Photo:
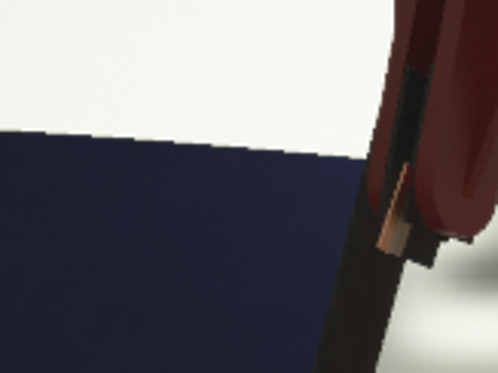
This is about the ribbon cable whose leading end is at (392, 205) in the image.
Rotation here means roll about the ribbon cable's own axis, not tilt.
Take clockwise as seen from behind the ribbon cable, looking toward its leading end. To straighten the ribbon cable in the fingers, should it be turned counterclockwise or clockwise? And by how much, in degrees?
clockwise, 9°
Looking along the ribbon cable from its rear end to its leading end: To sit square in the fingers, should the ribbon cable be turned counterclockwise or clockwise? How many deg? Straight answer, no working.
clockwise, 9°
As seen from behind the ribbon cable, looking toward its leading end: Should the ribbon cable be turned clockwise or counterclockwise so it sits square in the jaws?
clockwise
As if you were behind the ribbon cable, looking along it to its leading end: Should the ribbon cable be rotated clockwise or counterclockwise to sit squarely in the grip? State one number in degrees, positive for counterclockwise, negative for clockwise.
-9
